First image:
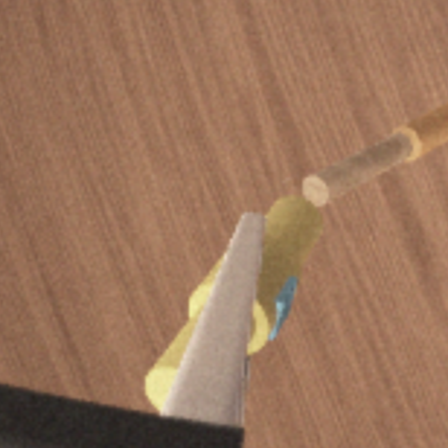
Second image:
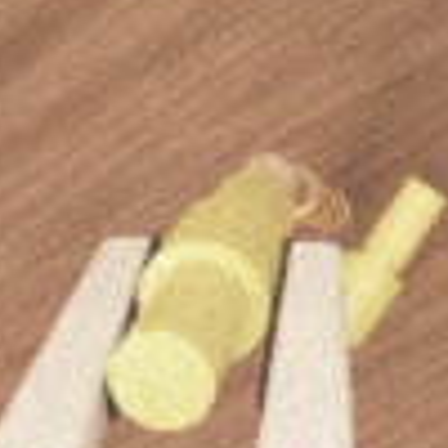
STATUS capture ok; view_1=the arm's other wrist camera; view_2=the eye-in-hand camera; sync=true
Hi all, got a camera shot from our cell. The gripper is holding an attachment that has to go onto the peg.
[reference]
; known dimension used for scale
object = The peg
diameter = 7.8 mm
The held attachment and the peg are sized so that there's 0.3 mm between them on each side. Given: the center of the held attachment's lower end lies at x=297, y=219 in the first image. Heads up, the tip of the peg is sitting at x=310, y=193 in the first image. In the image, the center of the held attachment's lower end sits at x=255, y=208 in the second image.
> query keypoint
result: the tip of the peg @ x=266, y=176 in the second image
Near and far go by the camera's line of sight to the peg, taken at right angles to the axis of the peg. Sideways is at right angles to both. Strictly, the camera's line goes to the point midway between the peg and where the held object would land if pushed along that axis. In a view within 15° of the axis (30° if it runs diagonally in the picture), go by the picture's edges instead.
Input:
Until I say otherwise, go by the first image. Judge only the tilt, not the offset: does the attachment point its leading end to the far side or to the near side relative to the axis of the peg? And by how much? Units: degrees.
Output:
Far side, 12°
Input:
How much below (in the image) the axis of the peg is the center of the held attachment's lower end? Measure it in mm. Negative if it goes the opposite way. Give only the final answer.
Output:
4.1
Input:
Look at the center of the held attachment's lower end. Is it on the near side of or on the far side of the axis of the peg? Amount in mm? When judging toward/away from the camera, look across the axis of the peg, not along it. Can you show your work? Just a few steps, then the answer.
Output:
Leading end at x=297, y=219, peg at x=310, y=193
Gap along the axis ≈ 13.0 mm
Pushed straight on, it lands at x=329, y=202
Its miss has a component of 12.5 px to the near side
Scale that way ≈ 3.11 px/mm
Offset = 12.5 / 3.11 = 4.0 mm
So: Near side, 4.0 mm
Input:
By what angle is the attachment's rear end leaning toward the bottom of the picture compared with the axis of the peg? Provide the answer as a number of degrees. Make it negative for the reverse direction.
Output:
14
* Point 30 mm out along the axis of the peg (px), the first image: x=230, y=234
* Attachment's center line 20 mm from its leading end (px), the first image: x=267, y=263
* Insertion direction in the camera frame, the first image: [0.53, -0.19, 0.83]
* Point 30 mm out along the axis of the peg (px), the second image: x=242, y=163
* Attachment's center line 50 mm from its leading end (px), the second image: x=190, y=327
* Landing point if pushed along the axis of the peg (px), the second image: x=264, y=211
